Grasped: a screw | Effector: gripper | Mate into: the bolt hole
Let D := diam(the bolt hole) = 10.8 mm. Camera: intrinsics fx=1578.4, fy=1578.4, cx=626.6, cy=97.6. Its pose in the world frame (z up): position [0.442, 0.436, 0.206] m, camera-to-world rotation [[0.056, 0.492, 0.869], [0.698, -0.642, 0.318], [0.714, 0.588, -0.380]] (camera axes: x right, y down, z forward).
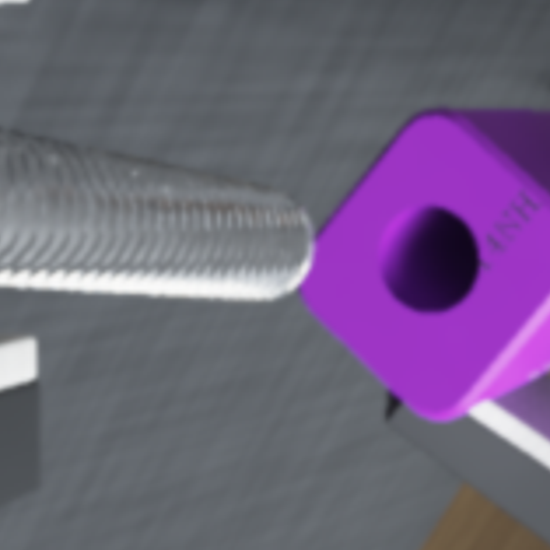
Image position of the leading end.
(263, 244)
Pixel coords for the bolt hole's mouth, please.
(429, 259)
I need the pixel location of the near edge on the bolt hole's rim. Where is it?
(479, 249)
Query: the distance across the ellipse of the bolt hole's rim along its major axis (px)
109 px
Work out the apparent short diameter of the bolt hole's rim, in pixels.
101 px
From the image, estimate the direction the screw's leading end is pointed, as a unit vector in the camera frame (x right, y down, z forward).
[0.24, 0.16, 0.96]
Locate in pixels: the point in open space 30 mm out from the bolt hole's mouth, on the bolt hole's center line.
(291, 291)
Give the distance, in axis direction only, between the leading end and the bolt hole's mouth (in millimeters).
23.3 mm
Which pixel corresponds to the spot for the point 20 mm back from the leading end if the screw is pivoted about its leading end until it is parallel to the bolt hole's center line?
(134, 265)
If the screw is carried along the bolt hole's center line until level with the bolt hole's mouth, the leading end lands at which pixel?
(373, 226)
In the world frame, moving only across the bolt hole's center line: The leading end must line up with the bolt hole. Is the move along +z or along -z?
+z
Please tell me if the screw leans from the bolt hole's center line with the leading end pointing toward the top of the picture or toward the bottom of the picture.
Down
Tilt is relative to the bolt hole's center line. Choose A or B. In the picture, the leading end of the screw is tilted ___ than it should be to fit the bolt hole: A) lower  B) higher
A
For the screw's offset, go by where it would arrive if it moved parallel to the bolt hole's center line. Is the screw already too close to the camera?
No
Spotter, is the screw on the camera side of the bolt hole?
No
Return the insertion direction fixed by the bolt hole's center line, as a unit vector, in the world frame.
[0.86, 0.47, -0.18]
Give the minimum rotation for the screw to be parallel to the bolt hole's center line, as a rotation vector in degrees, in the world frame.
[-1, 5, 7]
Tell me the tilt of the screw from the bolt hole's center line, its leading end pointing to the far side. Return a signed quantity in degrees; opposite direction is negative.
2
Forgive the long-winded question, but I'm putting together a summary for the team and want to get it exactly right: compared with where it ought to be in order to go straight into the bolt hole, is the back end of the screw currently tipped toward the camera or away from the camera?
Toward
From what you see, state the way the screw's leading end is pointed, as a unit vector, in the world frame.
[0.92, 0.37, -0.10]
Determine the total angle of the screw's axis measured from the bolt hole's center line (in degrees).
8°
